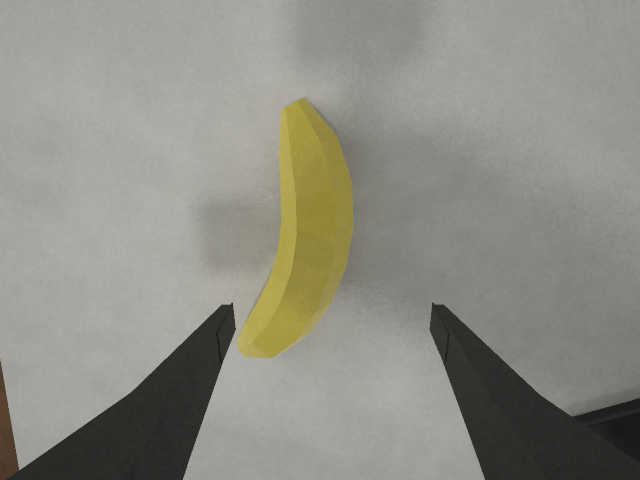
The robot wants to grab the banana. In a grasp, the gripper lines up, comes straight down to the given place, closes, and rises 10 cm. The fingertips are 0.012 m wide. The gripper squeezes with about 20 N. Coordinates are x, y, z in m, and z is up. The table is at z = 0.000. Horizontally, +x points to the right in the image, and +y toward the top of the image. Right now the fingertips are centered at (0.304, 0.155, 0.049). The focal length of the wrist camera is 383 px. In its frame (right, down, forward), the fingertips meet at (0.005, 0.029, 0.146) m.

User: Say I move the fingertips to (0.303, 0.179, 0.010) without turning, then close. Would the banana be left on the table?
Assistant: No.

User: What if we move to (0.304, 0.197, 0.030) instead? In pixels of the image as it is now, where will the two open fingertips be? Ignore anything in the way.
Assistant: (237, 197) and (429, 195)

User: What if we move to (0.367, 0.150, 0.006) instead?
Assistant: (382, 279) and (537, 279)

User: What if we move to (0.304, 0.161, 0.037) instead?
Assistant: (240, 288) and (424, 288)

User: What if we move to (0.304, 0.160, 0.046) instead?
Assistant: (235, 301) and (429, 300)

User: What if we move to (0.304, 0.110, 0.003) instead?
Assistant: (261, 342) and (400, 342)
